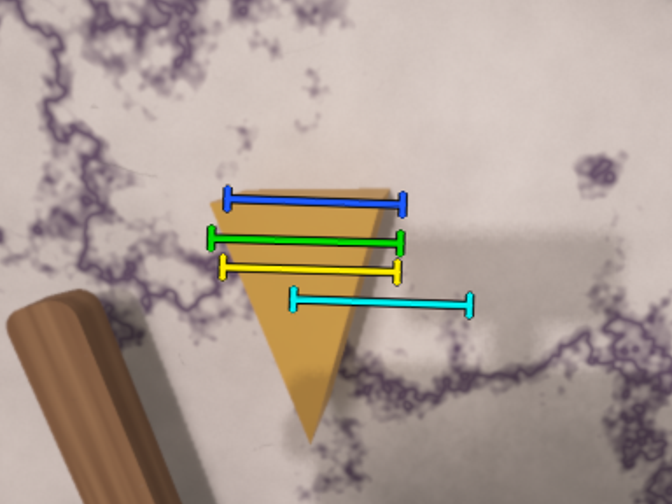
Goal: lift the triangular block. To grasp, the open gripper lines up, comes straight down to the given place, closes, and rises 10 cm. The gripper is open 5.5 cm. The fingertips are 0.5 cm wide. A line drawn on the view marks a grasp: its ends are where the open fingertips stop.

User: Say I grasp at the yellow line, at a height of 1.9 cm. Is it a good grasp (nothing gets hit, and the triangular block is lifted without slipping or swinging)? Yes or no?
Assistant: Yes
